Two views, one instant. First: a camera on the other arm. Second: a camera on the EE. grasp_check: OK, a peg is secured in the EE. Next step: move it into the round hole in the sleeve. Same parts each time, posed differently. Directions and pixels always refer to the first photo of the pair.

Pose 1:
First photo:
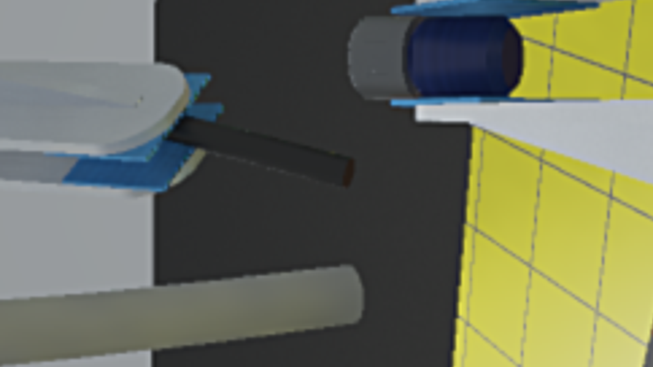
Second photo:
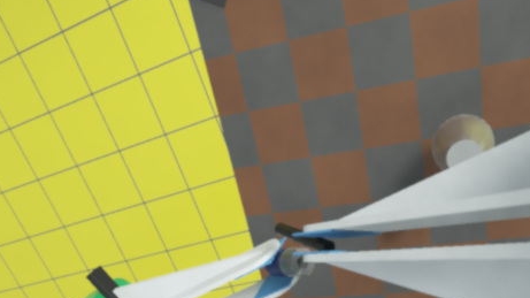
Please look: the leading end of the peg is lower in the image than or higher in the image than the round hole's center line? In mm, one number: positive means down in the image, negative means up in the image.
20.3
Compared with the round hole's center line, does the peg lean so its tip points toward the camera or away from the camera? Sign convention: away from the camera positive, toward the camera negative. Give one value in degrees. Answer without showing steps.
9
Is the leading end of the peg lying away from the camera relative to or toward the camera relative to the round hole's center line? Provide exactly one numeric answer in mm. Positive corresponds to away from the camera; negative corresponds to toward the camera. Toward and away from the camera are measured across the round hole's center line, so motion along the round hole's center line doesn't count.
-0.9
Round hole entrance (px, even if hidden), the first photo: (367, 58)
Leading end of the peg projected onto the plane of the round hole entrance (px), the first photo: (361, 174)

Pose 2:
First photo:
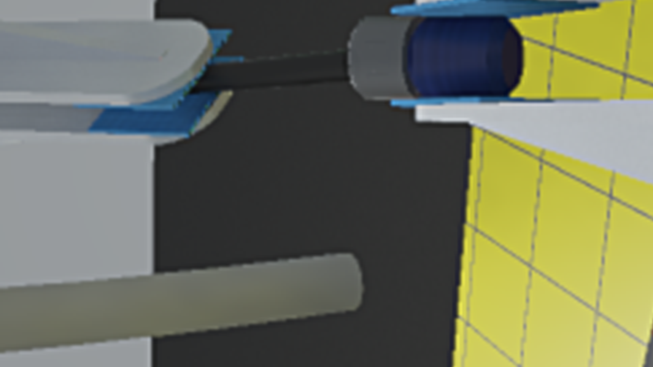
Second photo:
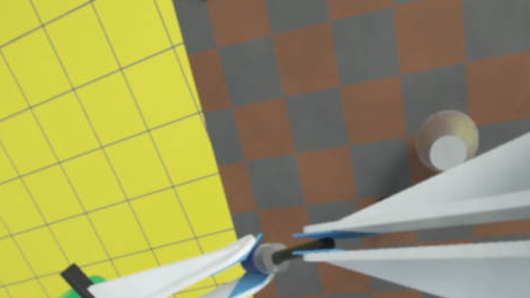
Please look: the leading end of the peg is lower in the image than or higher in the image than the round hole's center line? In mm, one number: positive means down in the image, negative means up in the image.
1.2
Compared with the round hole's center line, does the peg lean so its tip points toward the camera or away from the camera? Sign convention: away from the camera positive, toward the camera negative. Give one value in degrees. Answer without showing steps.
-4
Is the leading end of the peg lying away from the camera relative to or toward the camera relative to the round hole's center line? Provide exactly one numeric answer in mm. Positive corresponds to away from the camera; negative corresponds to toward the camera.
-0.3
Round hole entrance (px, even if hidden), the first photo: (367, 58)
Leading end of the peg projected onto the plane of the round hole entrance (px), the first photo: (366, 65)

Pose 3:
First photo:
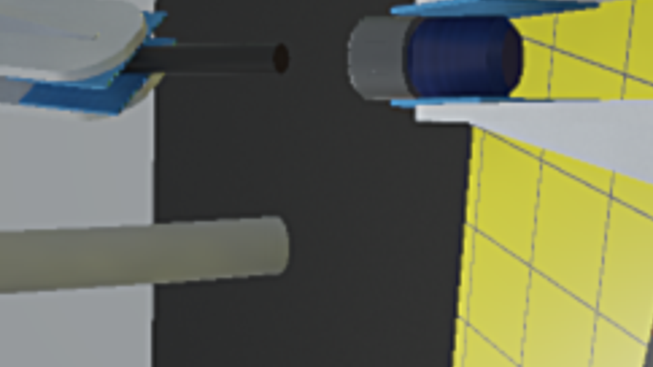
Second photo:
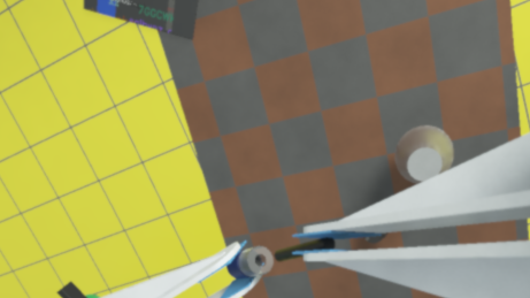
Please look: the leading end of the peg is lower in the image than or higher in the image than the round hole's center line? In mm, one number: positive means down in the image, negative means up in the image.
0.0
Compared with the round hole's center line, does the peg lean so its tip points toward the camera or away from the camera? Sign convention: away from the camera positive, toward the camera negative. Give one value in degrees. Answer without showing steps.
0
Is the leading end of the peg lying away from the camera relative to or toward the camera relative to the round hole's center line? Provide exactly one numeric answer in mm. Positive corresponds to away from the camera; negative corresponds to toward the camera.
0.2
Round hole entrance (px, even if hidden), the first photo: (367, 58)
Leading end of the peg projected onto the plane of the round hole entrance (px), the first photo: (367, 58)

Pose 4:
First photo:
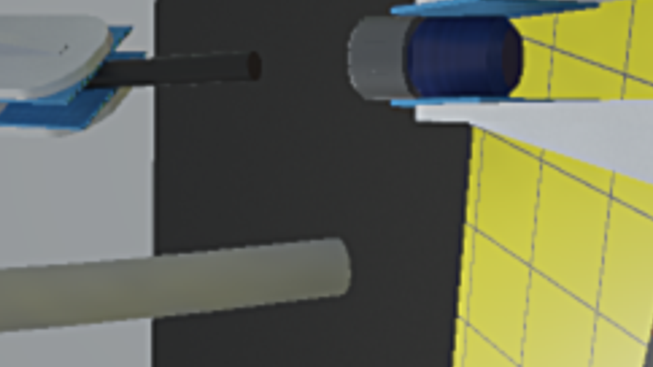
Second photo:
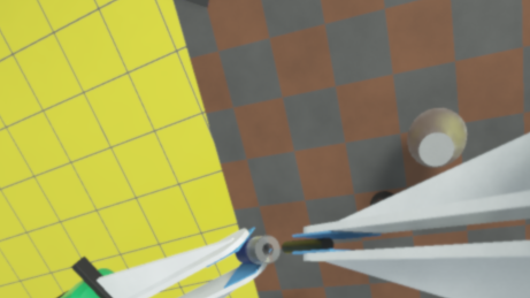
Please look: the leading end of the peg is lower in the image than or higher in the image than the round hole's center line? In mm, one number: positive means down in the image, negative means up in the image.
1.3
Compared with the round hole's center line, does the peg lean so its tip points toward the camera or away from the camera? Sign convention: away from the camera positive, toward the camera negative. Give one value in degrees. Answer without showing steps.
5
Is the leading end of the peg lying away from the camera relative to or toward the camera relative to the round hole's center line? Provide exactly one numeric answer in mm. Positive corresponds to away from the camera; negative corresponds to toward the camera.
-1.5
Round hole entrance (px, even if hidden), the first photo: (367, 58)
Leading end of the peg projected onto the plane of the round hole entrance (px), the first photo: (363, 66)

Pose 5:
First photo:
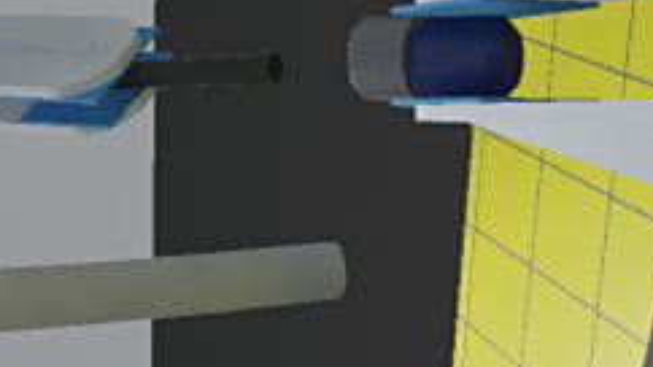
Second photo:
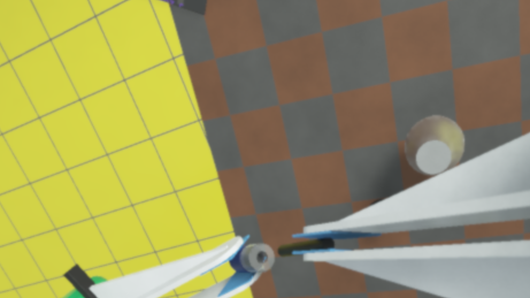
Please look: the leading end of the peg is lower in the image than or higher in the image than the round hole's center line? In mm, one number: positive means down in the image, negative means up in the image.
1.7
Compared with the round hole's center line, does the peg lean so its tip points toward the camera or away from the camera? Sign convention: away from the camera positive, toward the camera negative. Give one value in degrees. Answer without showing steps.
1
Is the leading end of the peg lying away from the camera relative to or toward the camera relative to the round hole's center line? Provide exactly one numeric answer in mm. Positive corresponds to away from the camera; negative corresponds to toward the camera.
1.6
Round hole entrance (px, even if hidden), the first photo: (367, 58)
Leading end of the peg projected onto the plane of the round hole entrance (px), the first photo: (371, 68)

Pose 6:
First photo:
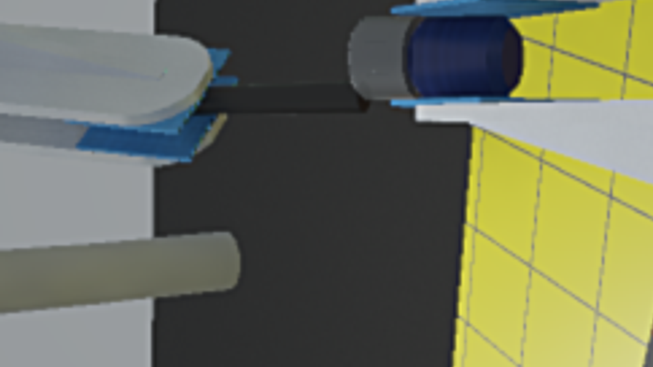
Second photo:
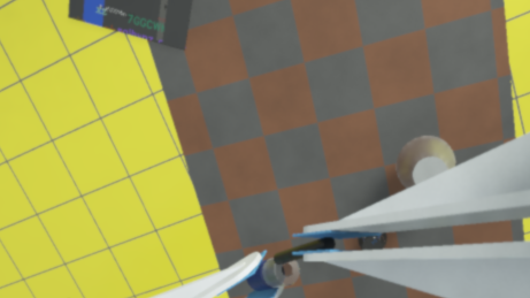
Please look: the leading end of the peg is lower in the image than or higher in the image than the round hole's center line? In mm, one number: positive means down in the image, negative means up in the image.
6.7
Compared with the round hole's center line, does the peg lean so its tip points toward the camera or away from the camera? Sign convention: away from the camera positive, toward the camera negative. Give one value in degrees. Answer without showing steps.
3
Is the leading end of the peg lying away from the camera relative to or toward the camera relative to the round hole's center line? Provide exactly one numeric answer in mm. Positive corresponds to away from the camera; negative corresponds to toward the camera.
-0.4
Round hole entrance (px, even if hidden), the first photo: (367, 58)
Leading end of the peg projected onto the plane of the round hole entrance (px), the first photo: (365, 96)
